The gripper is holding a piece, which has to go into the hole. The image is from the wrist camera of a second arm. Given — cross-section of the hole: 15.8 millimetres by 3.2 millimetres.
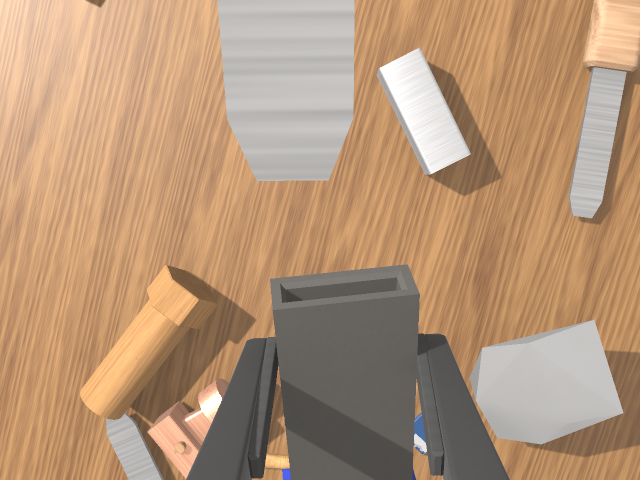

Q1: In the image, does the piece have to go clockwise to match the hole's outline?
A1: No.
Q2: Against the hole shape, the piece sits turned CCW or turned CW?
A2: CW
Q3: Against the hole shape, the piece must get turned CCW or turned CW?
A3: CCW
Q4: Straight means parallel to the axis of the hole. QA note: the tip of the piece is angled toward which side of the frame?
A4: Left
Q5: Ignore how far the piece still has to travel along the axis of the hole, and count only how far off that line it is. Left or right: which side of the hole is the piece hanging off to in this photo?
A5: left
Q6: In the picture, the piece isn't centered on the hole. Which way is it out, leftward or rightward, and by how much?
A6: Leftward, 5.7 mm
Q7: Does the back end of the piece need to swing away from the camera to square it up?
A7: No
